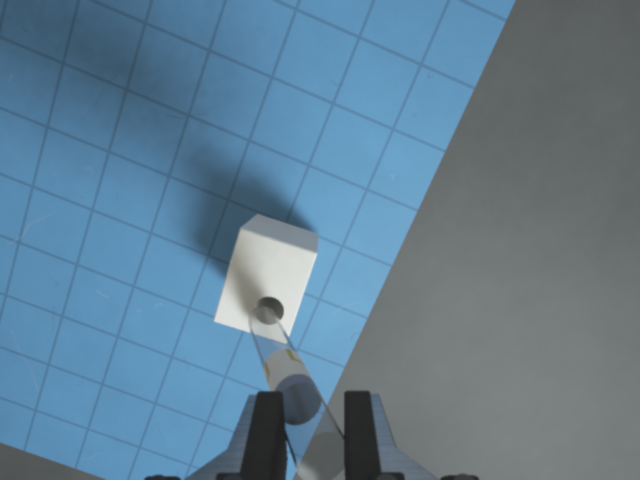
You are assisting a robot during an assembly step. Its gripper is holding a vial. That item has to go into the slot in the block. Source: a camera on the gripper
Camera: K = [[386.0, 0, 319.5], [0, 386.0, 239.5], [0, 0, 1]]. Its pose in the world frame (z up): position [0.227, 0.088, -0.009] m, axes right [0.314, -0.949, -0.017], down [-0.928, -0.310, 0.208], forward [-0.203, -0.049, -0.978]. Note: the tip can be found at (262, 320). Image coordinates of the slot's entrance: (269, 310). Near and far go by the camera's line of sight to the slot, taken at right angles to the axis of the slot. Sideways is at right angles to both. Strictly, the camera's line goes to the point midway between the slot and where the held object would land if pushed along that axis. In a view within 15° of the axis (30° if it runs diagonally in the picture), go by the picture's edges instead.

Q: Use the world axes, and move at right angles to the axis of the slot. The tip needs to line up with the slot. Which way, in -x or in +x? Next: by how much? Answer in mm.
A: +x, 3.4 mm

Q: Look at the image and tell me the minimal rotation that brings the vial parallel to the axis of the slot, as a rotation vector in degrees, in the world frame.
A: [-17, -8, 0]

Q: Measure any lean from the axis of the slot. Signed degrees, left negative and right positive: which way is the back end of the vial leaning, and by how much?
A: +16°

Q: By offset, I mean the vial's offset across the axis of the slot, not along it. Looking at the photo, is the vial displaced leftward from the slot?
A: Yes

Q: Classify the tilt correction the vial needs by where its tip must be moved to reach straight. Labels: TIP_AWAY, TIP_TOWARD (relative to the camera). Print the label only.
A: TIP_TOWARD

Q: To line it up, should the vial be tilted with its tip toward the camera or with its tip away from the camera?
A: Tilt it 9° with its tip toward the camera.

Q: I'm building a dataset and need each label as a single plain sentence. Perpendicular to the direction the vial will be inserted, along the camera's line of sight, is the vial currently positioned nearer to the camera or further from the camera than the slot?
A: It is positioned further from the camera.

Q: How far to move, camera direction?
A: 3.4 mm toward the camera.

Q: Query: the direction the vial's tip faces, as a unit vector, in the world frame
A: [-0.13, 0.29, -0.95]

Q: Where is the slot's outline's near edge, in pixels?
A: (274, 297)

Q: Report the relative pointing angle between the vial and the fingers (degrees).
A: 22°

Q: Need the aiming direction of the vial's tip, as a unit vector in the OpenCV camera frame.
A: [-0.30, -0.17, 0.94]

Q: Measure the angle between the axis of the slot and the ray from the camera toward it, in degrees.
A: 24°

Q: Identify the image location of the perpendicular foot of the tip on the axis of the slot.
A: (267, 314)

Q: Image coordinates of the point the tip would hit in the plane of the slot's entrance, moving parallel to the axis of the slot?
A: (263, 316)
